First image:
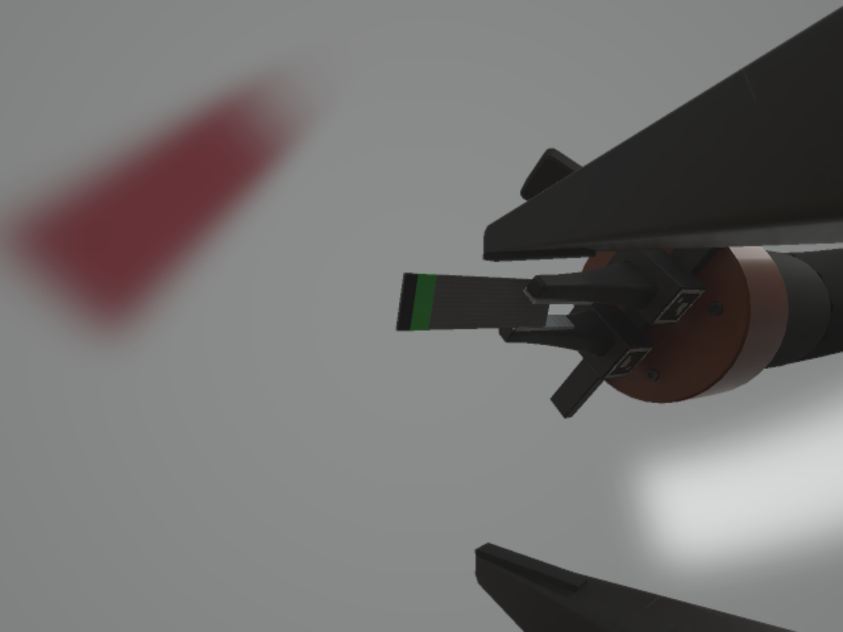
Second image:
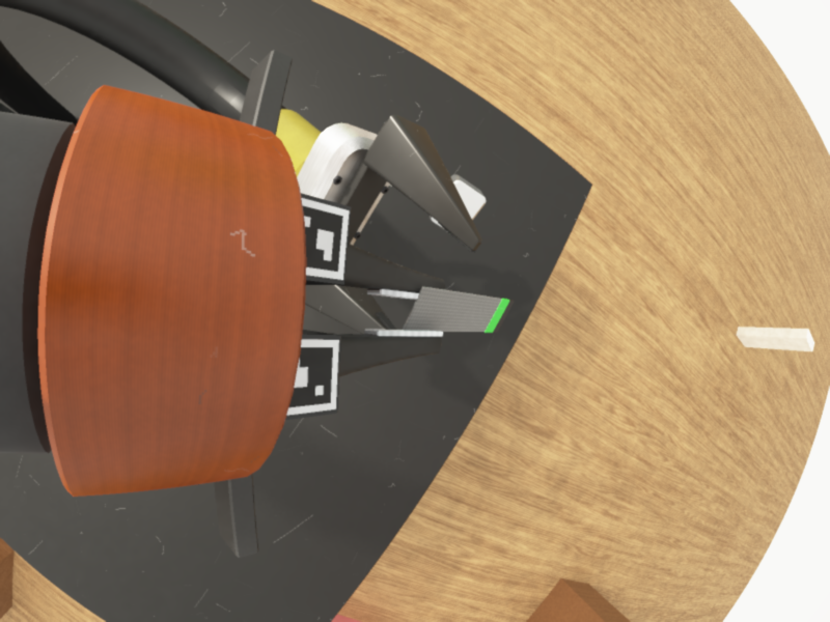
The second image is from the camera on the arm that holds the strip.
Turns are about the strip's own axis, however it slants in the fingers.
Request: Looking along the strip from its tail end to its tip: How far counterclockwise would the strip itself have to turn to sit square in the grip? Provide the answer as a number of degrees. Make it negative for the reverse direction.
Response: 28.5
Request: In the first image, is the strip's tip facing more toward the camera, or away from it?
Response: Toward
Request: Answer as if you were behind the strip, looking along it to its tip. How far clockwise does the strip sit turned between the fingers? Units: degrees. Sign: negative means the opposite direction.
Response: 28.5
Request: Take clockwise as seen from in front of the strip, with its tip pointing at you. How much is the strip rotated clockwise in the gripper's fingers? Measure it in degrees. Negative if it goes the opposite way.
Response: -28.5
